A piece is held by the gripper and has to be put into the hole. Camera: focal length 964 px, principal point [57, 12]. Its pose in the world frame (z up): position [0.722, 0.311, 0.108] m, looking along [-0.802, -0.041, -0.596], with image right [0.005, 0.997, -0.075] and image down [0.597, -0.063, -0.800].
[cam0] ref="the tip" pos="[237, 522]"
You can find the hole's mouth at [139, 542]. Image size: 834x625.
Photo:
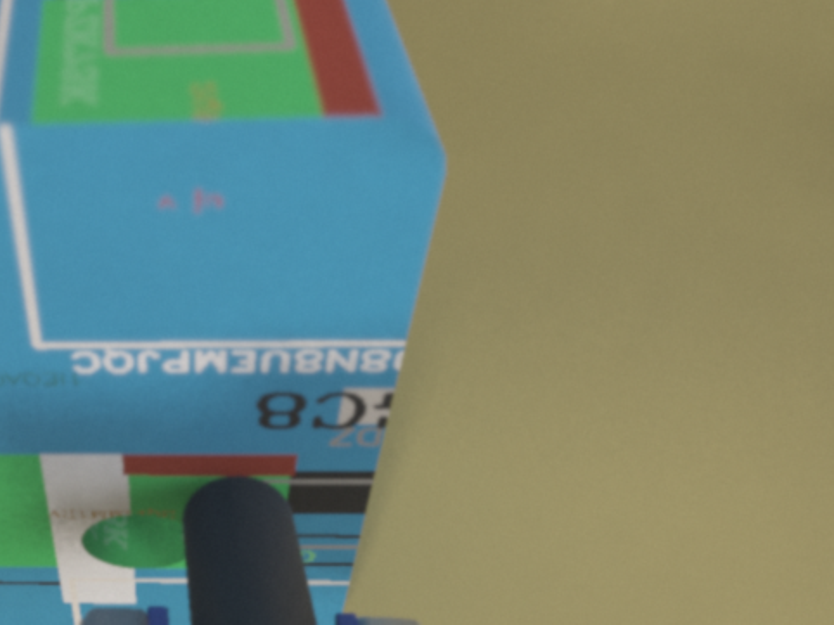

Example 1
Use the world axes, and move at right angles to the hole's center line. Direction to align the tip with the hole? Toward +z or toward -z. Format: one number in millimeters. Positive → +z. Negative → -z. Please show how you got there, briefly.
Move to the right ≈ -7.9 mm, along [0.05, 1.00, 0.03]
Move further from the camera ≈ 7.0 mm, along [0.00, 0.03, -1.00]
z: -7.9 × 0.03 + 7.0 × -1.0 = -7.2 mm
Final answer: -7.2
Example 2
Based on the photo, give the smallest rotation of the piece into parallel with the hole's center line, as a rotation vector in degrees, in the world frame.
[1, 22, 0]
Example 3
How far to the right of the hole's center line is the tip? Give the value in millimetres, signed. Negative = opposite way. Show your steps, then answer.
Tip at [237, 522], hole at [139, 542]
Gap along the axis ≈ 1.7 mm
Pushed straight in, it lands at [235, 499]
Its miss has a component of 98.6 px to the right
Scale that way ≈ 12.49 px/mm
Offset = 98.6 / 12.49 = 7.9 mm
Final answer: 7.9
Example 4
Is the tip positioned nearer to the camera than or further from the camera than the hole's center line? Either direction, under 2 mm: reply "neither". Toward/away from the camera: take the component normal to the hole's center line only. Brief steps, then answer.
Tip at [237, 522], hole at [139, 542]
Gap along the axis ≈ 1.7 mm
Pushed straight in, it lands at [235, 499]
Its miss has a component of 42.4 px nearer to the camera
Scale that way ≈ 6.03 px/mm
Offset = 42.4 / 6.03 = 7.0 mm
Final answer: nearer
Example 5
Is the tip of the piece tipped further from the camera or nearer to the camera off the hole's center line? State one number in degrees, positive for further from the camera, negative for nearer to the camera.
22
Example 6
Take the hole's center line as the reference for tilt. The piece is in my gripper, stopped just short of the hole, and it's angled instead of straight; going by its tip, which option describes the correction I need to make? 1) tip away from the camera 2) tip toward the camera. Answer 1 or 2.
2
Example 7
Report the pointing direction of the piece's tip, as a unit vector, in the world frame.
[-0.93, 0.04, -0.37]
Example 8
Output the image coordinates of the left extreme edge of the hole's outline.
[81, 543]
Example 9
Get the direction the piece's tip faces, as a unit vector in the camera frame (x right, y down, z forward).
[0.06, -0.26, 0.96]
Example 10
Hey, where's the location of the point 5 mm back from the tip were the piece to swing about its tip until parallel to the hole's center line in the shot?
[244, 592]
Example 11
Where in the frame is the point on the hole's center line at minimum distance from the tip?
[139, 564]
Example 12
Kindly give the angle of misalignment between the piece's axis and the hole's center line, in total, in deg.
22
